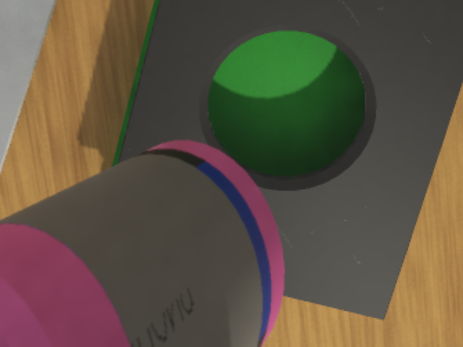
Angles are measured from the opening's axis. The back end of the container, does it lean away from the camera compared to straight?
No
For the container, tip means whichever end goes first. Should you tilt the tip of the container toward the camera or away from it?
toward
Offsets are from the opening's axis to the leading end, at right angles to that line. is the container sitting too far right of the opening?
no
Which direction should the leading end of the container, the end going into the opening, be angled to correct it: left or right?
left
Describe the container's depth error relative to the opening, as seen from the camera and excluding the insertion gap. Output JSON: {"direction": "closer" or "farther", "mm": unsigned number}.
{"direction": "farther", "mm": 5.7}
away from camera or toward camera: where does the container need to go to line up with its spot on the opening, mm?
toward camera, 5.7 mm
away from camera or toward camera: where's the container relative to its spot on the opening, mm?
away from camera, 5.7 mm
